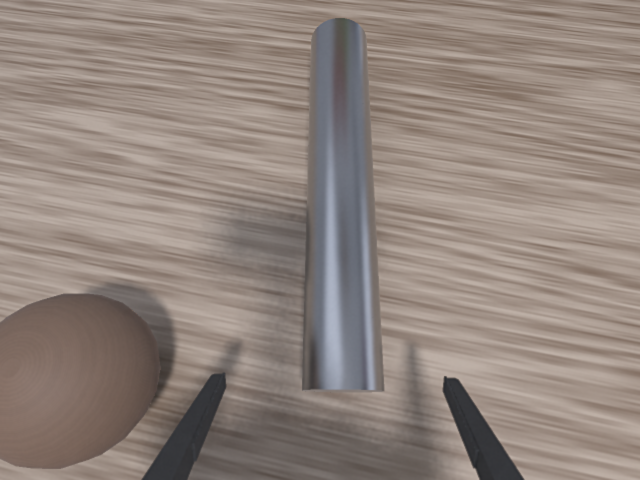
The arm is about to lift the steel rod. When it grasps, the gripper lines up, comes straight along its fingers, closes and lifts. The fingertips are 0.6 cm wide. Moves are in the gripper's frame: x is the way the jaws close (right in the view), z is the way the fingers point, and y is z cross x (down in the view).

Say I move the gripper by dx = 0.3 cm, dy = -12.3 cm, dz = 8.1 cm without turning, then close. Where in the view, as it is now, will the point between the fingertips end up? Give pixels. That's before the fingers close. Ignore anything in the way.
(342, 13)

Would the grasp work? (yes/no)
no

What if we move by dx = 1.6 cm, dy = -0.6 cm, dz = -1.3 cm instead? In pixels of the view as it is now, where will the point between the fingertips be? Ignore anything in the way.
(389, 396)

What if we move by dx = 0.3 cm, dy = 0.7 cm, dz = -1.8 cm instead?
(345, 445)
